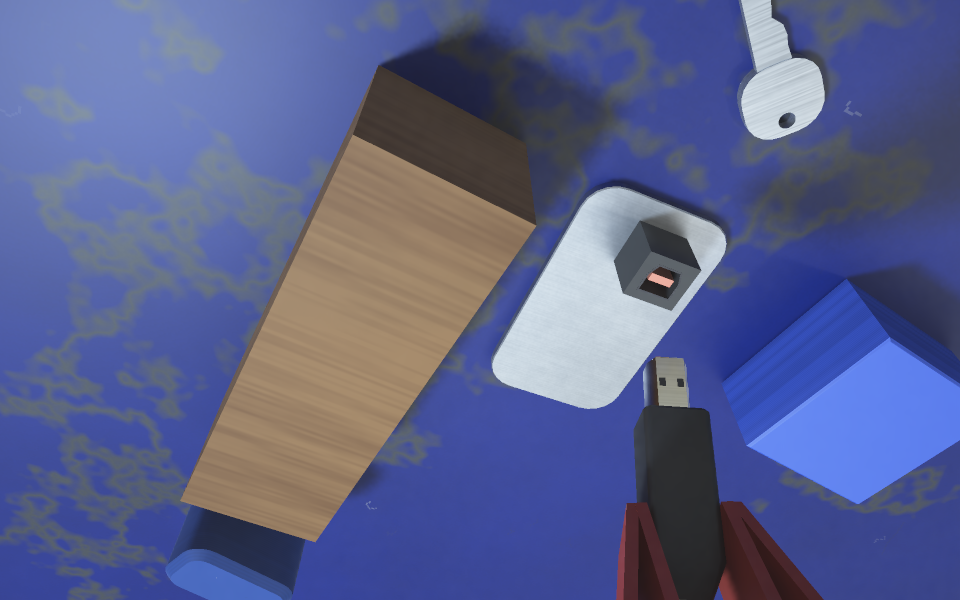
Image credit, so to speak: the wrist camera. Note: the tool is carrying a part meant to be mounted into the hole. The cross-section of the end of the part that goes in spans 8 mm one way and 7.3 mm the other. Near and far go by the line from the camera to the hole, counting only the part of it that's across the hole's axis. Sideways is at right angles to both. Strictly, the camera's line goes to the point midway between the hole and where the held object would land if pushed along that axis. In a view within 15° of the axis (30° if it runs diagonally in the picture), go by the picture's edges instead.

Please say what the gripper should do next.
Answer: Tilt the part's back end 12 deg right and 18 deg closer to the camera, pivoting on its tip. Twist it 23 deg clockwise, as seen from its back end. Move the part 5.1 mm right and 7.9 mm farther from the camera. Then push it straight in.

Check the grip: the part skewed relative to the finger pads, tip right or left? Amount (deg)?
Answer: right, 5 deg
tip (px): (665,365)
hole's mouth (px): (661,282)
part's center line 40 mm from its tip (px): (681,568)
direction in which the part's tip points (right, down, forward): [0.07, -0.84, 0.54]
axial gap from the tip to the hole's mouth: 37.1 mm
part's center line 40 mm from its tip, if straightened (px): (719,533)
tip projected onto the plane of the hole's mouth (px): (633,265)
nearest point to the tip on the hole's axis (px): (698,383)
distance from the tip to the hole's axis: 9.4 mm
